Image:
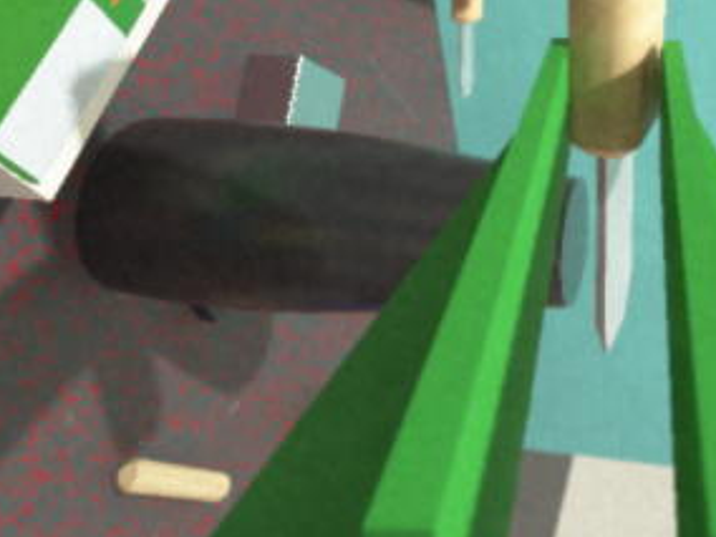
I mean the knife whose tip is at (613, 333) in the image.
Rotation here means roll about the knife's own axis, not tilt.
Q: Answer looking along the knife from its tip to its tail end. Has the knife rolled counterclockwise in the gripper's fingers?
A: Yes
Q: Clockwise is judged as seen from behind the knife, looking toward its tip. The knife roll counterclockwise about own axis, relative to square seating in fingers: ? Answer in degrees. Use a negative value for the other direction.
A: -14
